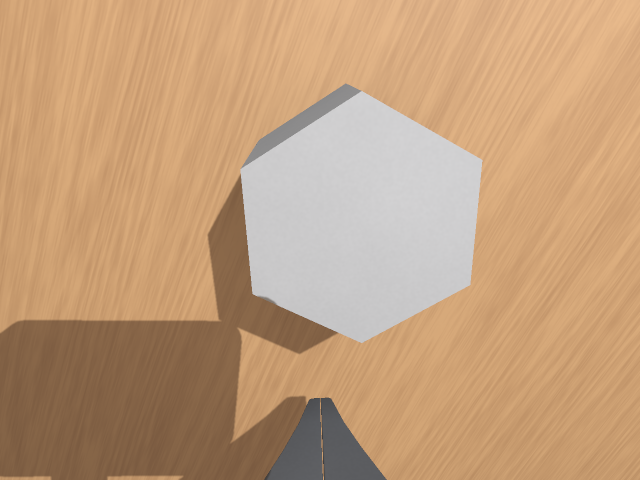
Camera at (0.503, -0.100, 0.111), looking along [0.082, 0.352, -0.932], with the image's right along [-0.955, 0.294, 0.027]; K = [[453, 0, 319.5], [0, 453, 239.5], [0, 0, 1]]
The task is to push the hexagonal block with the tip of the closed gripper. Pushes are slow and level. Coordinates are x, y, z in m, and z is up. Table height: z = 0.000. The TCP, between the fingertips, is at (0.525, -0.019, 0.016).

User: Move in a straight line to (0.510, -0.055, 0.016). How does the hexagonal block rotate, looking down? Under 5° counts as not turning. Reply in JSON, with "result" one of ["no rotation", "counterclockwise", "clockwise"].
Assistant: {"result": "no rotation"}

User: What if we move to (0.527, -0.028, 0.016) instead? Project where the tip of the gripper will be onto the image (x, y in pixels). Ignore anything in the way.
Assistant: (304, 379)

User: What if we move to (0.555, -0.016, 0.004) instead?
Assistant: (227, 408)
